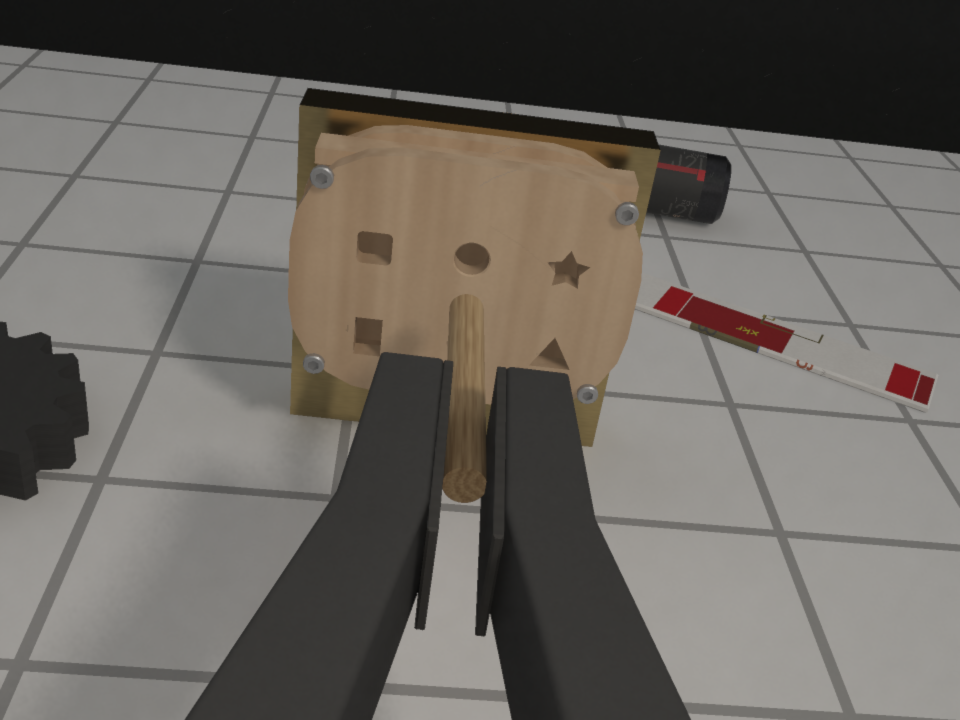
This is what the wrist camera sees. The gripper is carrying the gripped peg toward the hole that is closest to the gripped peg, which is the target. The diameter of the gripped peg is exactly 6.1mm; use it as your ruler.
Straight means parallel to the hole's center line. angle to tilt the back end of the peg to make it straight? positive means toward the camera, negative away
-2°
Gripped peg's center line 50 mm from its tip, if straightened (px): (456, 491)
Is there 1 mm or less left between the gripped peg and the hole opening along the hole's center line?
No
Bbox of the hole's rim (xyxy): [454, 244, 489, 275]
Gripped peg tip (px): (466, 309)
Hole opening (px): (471, 259)
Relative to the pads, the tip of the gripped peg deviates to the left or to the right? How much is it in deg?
Left, 2°
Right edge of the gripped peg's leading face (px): (483, 310)
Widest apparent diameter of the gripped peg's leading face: 34 px
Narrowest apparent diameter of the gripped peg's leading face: 30 px
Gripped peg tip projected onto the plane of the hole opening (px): (468, 278)
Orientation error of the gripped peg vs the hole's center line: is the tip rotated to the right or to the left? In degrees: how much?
Left, 1°
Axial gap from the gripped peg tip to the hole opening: 11.6 mm
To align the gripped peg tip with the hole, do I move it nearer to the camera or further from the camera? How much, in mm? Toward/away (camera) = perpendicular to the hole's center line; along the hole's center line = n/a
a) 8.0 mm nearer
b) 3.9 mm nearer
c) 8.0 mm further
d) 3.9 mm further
b
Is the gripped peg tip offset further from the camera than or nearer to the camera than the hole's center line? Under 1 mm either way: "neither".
Further
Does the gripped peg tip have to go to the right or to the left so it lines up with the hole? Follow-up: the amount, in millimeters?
Right, 0.5 mm
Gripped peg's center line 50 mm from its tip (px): (464, 483)
